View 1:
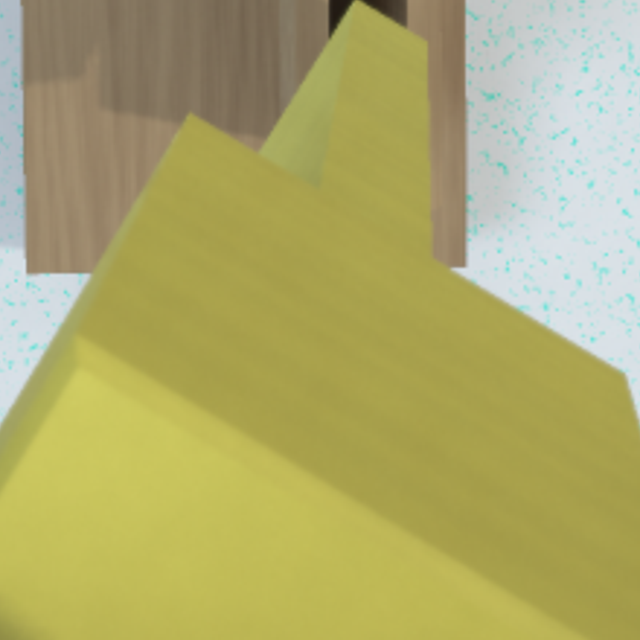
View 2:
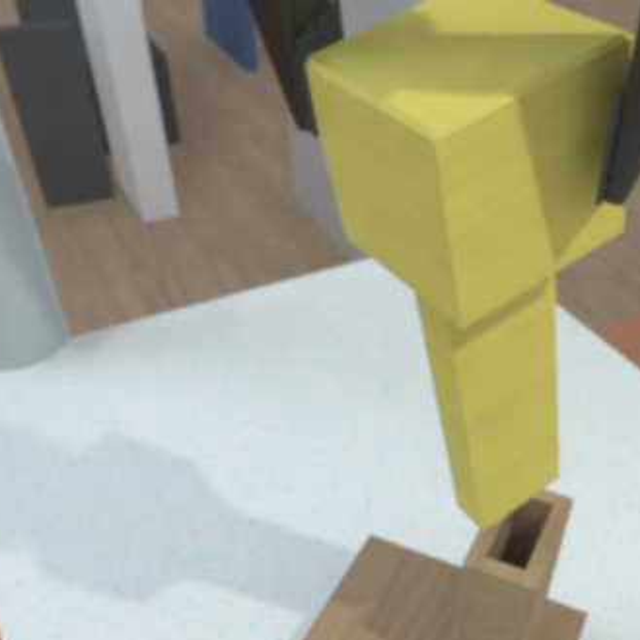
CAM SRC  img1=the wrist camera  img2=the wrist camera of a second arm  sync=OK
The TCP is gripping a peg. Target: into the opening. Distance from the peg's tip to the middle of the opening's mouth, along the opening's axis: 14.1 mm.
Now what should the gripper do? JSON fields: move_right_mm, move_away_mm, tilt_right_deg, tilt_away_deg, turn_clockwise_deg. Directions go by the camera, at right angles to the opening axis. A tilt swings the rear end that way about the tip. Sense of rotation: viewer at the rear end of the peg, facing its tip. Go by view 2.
{"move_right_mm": 5.7, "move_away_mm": -0.8, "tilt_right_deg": 10, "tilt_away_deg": 9, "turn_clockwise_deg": -31}
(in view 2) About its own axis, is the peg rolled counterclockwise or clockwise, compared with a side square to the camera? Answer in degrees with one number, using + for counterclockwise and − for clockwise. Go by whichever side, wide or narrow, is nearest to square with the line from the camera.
35
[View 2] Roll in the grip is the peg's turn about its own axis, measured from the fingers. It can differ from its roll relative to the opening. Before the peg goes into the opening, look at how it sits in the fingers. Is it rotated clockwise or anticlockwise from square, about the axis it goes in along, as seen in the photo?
It's rotated clockwise from square.
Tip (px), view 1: (339, 100)
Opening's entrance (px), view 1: (368, 85)
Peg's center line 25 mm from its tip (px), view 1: (328, 161)
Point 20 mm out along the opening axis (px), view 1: (383, 103)
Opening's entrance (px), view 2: (520, 529)
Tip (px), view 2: (508, 492)
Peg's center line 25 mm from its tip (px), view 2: (502, 435)
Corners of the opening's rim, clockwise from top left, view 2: (516, 491), (554, 504), (525, 571), (485, 556)
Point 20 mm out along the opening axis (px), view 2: (530, 483)
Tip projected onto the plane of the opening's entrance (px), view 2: (502, 524)
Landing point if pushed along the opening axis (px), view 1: (332, 87)
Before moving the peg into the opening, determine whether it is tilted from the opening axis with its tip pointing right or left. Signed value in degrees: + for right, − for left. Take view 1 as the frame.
8
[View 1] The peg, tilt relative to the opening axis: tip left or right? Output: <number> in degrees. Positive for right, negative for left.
8
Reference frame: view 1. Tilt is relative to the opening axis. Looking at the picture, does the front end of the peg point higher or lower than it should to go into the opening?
higher
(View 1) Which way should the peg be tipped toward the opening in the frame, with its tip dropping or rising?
dropping
